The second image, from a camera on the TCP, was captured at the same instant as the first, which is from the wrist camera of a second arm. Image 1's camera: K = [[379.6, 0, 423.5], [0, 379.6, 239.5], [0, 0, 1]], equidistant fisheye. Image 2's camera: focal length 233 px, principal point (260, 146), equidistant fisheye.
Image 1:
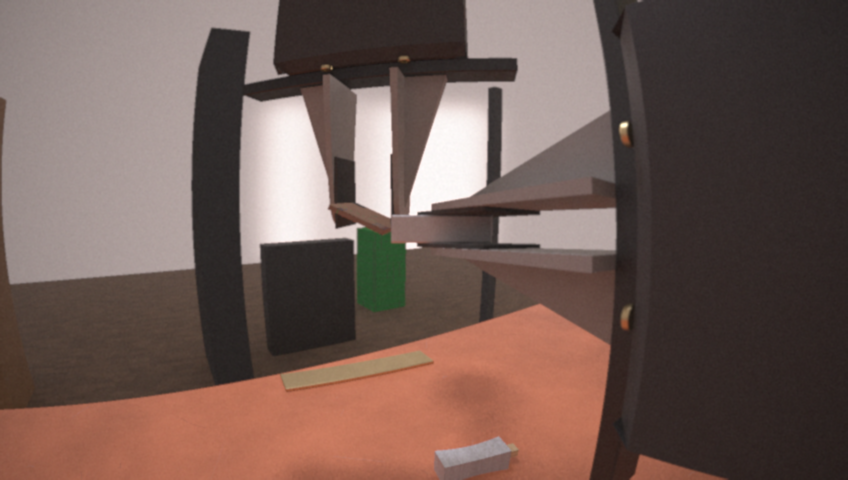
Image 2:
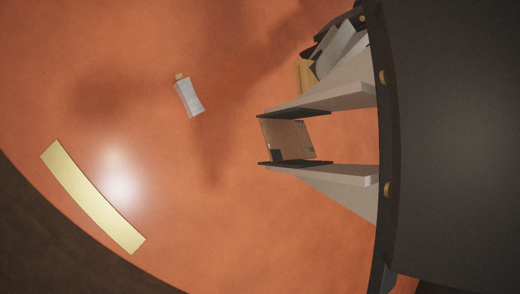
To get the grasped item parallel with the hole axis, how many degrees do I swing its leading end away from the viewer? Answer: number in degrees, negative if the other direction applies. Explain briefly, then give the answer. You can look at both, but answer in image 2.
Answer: If it were straight, the grasped item would be seen about 49° from end-on
It's seen about 43° from end-on
Its tail end leans 49 - 43 = 6° toward the viewer, so its leading end points away from the viewer
Answer: -6
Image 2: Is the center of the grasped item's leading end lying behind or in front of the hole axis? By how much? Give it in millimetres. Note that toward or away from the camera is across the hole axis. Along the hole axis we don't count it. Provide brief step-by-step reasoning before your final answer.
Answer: Leading end at (309, 138), hole at (300, 83)
Gap along the axis ≈ 0.3 mm
Pushed straight in, it lands at (309, 138)
Its miss has a component of 9.4 px toward the viewer
Scale that way ≈ 1.09 px/mm
Offset = 9.4 / 1.09 = 8.6 mm
Answer: 8.6 mm in front
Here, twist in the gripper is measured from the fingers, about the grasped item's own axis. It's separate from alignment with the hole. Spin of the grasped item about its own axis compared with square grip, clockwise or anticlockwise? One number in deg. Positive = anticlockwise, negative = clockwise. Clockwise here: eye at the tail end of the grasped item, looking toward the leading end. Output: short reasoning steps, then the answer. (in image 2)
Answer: Across its leading end, its midline runs from (302, 121) to (316, 157)
Square in the fingers, that would run from (308, 118) to (309, 159)
So it's rolled about 24° anticlockwise
Answer: +24
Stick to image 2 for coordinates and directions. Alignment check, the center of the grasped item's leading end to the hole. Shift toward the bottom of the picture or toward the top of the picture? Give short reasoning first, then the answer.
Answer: Leading end at (309, 138), hole at (300, 83)
Gap along the axis ≈ 0.3 mm
Pushed straight in, it lands at (309, 138)
Its miss has a component of 55.1 px toward the bottom of the picture
Scale that way ≈ 1.68 px/mm
Offset = 55.1 / 1.68 = 32.8 mm
Answer: Up
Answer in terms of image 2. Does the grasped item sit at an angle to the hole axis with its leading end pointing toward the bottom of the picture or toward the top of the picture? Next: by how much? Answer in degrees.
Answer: 4° down
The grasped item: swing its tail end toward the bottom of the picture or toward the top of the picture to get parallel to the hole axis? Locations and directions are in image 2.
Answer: Down
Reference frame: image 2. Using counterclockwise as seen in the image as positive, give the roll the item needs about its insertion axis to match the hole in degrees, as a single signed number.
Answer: -24
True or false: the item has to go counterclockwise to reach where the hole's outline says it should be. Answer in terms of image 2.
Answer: False.
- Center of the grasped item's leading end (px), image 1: (355, 219)
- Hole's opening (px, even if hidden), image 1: (445, 230)
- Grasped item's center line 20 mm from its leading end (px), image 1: (370, 216)
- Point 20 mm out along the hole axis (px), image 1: (447, 231)
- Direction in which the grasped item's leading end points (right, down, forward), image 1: [-0.15, 0.12, -0.98]
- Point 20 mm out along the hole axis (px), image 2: (272, 81)
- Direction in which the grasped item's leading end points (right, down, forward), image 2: [0.82, -0.03, 0.58]
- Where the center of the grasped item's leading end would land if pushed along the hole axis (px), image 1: (354, 219)
